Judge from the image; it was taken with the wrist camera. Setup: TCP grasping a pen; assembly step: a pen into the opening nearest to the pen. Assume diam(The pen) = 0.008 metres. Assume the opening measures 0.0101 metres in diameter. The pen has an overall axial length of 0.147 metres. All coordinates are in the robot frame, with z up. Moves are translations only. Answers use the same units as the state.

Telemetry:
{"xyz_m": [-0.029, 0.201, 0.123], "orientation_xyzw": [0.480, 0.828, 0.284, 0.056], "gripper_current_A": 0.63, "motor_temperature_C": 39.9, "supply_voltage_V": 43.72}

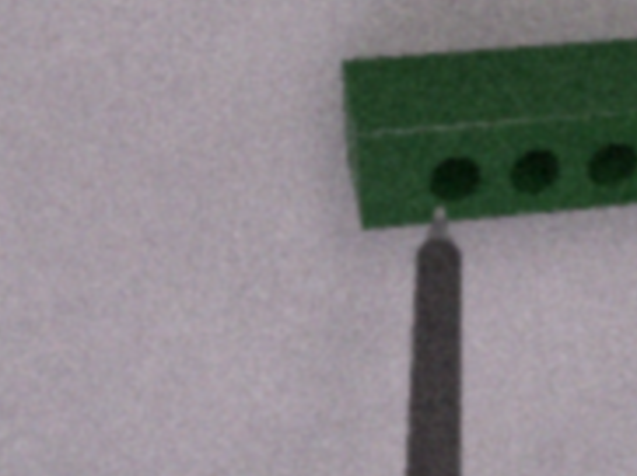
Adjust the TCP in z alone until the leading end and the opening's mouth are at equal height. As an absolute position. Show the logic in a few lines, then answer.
Now at [-0.029, 0.201, 0.123]
Move by [0.000, 0.000, -0.008]
x: -0.029 + 0.000 = -0.029
y: 0.201 + 0.000 = 0.201
z: 0.123 - 0.008 = 0.115
=> [-0.029, 0.201, 0.115]
